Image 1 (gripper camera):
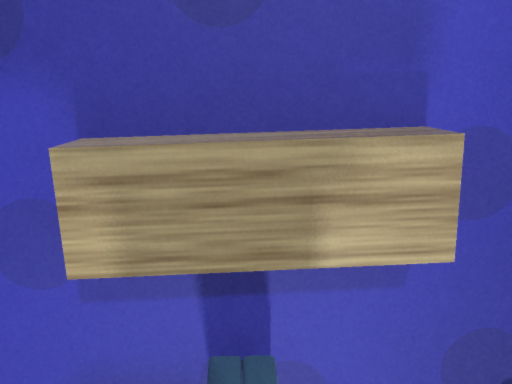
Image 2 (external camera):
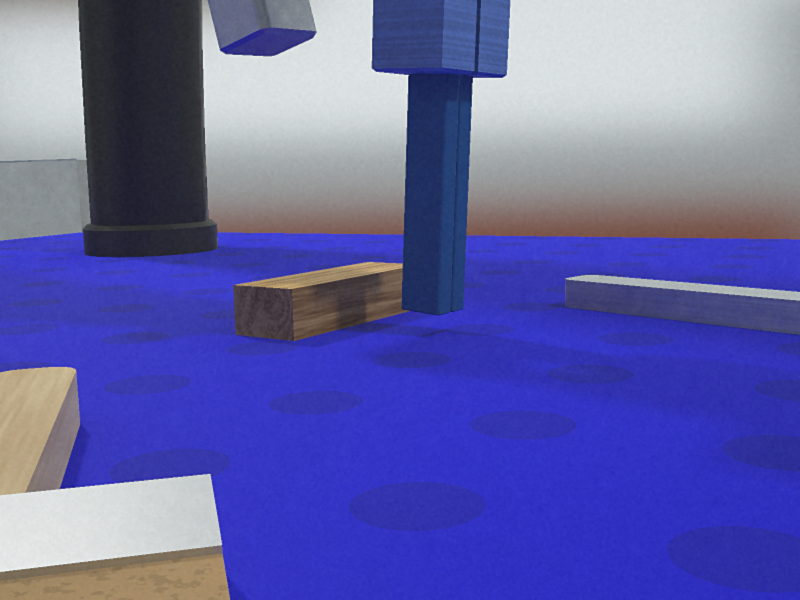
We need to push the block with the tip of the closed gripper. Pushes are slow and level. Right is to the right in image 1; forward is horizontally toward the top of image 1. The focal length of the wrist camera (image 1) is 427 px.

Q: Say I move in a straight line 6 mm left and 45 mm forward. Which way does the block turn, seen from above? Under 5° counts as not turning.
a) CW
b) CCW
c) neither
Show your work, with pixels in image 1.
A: The push goes from (241, 382) to (212, 198).
In image 1, it goes mostly up.
The center of mass is at (259, 197).
The push's line passes left of the center of mass.
Pushing up, left of the center of mass, turns it clockwise.
Answer: a
